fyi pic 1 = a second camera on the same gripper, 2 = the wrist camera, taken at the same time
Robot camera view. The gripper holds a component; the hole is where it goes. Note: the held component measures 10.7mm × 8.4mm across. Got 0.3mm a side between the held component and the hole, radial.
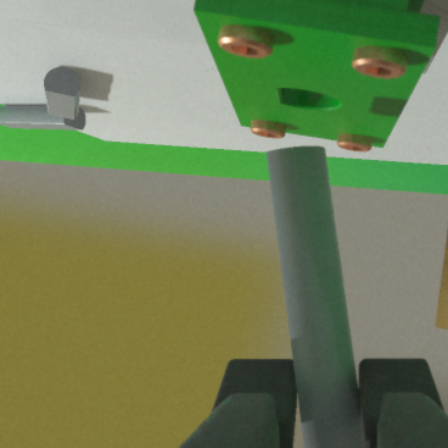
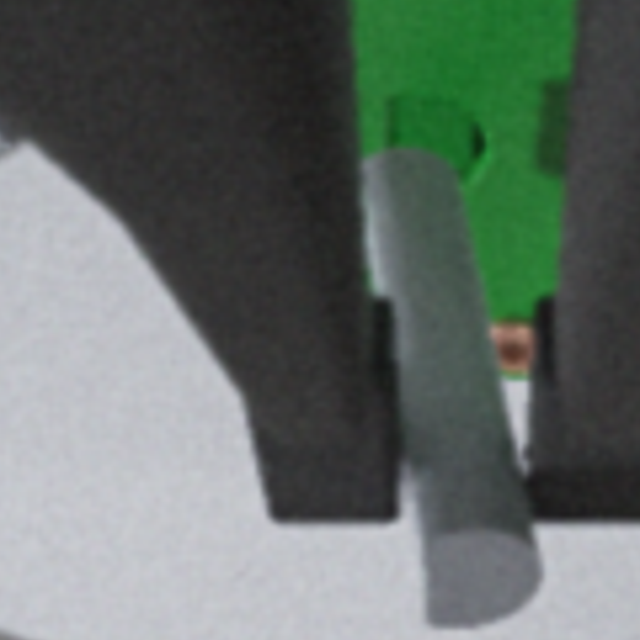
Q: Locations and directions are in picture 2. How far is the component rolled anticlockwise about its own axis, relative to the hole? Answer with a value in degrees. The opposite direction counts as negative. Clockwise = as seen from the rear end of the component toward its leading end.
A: 2
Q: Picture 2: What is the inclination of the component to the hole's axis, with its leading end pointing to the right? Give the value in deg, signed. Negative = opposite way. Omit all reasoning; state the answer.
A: -16
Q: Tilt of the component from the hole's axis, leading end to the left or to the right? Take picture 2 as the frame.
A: left
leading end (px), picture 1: (289, 153)
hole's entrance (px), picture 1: (303, 99)
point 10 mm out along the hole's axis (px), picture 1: (292, 165)
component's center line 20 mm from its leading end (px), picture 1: (307, 289)
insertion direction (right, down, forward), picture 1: [0.15, -0.98, 0.14]
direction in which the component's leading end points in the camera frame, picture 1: [-0.14, -0.98, 0.12]
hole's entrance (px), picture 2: (425, 144)
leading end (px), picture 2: (400, 196)
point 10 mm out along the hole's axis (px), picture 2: (405, 209)
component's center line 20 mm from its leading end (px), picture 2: (426, 348)
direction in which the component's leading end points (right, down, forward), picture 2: [-0.13, -0.78, 0.61]
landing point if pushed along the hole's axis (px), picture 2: (417, 143)
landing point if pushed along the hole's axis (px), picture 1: (298, 98)
